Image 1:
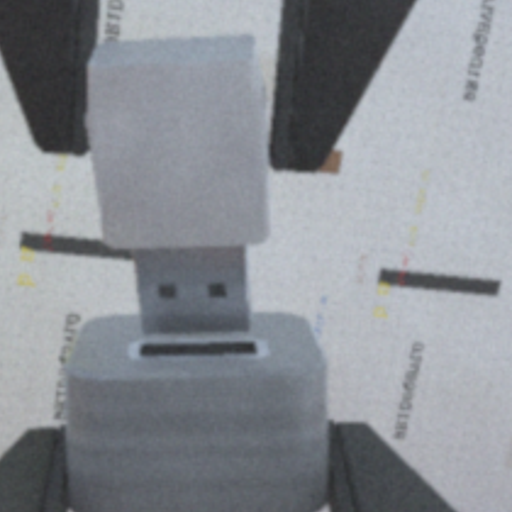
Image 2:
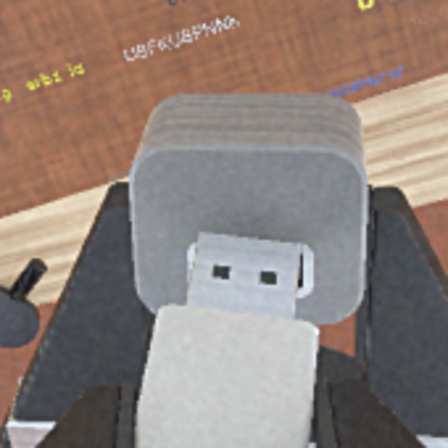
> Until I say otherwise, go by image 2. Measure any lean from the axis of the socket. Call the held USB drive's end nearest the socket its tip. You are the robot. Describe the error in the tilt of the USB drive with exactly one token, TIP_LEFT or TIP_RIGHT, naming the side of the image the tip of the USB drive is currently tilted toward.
TIP_RIGHT
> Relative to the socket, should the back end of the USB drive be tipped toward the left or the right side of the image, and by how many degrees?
Toward the right side, 2 degrees
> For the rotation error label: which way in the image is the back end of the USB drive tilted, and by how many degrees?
Left, 2°
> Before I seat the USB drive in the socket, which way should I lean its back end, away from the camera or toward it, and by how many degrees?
Toward the camera, by 20 degrees.
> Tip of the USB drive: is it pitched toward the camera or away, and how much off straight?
Toward, 20°
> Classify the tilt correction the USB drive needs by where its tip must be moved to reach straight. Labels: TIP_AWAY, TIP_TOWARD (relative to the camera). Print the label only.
TIP_AWAY
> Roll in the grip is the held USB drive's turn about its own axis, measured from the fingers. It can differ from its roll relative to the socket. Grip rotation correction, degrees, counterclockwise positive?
+3°
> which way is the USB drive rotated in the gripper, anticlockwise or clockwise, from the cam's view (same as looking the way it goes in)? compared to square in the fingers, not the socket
clockwise
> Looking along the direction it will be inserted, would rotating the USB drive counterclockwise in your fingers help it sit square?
Yes
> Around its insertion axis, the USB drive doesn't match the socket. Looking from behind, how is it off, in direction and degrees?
Clockwise by 5°
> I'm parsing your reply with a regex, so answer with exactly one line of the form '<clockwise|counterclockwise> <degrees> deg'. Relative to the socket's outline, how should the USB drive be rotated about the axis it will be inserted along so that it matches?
counterclockwise 5 deg
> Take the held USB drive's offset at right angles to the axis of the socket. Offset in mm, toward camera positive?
3.9 mm
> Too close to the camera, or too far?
Too close.
